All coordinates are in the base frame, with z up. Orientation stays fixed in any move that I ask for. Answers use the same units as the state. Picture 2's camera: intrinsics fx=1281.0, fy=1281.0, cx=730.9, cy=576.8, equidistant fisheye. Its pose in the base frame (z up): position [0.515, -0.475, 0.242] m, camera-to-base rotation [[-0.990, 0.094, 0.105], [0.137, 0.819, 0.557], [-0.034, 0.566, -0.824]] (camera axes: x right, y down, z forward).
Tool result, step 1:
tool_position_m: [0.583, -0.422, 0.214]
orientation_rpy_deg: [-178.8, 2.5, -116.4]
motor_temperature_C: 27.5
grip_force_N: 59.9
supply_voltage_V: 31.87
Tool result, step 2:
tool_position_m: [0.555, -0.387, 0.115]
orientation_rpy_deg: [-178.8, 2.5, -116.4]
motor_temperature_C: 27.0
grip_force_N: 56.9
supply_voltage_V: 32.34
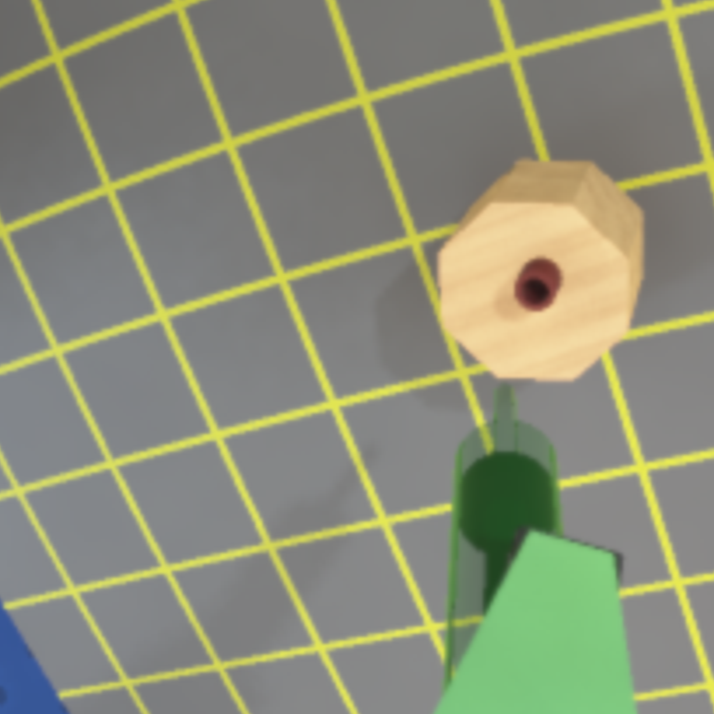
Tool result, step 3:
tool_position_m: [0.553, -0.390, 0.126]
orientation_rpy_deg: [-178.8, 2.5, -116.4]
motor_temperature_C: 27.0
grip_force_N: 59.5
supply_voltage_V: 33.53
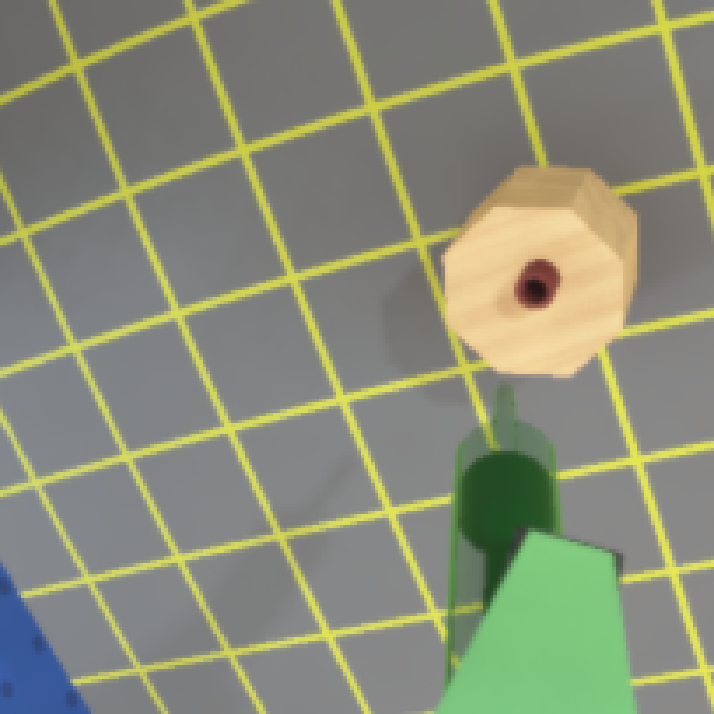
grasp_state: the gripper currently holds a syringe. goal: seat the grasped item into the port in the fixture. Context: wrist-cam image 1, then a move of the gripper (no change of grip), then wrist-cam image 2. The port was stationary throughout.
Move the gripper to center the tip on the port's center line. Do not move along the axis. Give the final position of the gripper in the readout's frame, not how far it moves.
[0.552, -0.395, 0.126]

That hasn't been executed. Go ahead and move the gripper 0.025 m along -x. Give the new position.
[0.528, -0.390, 0.126]

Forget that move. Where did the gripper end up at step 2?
[0.555, -0.387, 0.115]
